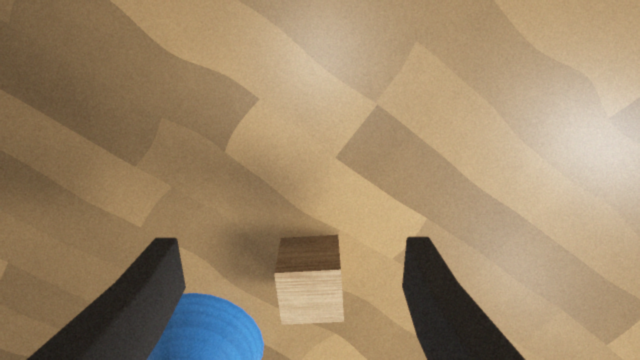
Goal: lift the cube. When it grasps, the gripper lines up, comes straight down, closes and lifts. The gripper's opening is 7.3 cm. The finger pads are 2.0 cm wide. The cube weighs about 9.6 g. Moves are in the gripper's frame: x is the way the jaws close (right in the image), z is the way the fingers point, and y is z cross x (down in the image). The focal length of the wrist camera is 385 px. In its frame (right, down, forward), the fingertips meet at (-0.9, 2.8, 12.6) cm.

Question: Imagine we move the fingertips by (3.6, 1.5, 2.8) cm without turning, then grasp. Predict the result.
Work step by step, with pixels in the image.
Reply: Open fingertips: (297, 254) and (476, 253)
Their height above the table: 1.1 cm
Way in: a finger hits the cube at (276, 272).
Answer: A finger hits the cube on the way in.

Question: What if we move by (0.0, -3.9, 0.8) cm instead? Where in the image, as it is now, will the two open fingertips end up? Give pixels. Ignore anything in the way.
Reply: (171, 142) and (408, 141)

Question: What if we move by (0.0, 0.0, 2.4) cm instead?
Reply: (202, 227) and (391, 226)
